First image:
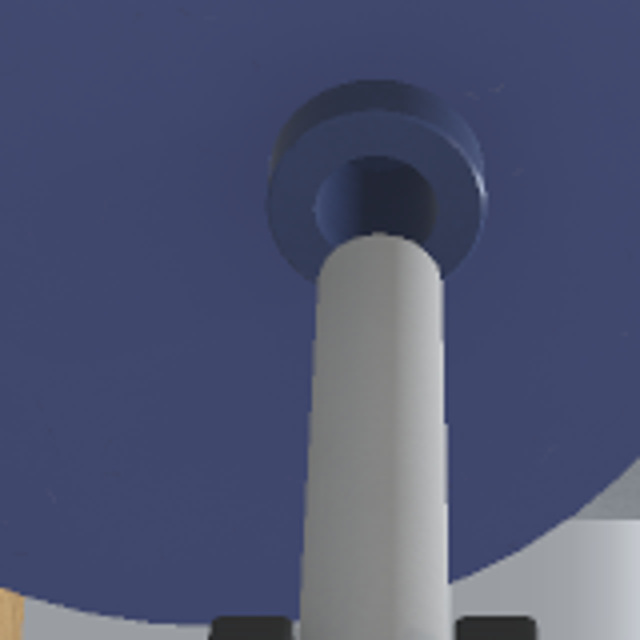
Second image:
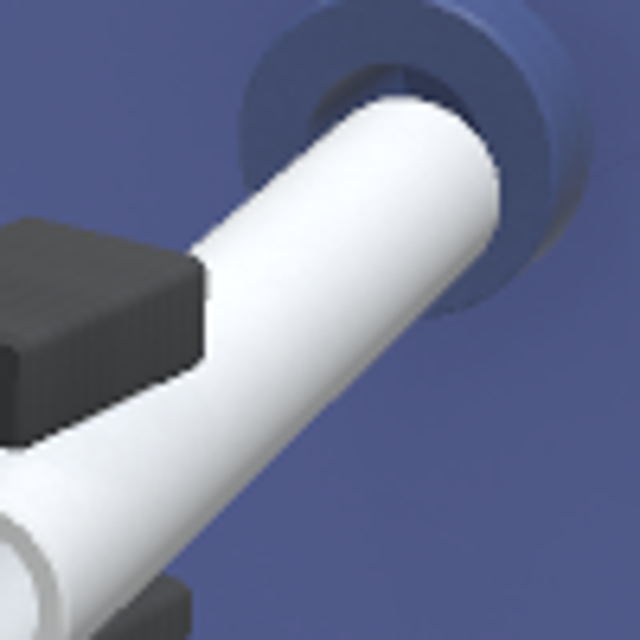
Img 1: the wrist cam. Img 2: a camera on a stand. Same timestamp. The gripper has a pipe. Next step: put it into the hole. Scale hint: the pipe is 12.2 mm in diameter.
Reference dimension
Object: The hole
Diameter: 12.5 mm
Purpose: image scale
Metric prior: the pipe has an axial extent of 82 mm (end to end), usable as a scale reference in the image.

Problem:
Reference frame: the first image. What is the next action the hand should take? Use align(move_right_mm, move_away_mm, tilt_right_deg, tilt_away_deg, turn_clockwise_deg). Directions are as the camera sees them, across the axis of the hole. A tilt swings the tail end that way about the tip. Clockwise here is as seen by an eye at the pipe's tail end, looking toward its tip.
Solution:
align(-0.5, -3.8, 0, -3, 0)
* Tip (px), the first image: (379, 286)
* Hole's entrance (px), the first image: (376, 210)
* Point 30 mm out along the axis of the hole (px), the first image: (373, 375)
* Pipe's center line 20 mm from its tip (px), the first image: (377, 409)
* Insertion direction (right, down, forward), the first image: [-0.02, -0.51, 0.86]
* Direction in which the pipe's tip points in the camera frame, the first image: [-0.01, -0.55, 0.84]
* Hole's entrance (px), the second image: (395, 155)
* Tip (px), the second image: (407, 191)
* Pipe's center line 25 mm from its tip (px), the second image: (289, 298)
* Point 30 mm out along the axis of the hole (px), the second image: (232, 275)
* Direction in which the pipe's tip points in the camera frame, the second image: [0.33, -0.21, 0.92]
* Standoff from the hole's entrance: 8.5 mm
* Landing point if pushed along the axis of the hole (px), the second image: (450, 158)
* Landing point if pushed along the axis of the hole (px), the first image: (380, 242)

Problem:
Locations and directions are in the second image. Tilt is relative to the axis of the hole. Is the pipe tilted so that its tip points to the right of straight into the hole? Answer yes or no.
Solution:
no

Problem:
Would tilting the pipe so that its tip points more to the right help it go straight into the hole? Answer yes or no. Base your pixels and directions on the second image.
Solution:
yes

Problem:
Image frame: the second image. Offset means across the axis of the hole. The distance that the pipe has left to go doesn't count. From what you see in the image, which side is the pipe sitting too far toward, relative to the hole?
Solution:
The right

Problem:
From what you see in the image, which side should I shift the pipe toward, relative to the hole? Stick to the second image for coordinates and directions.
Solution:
The left
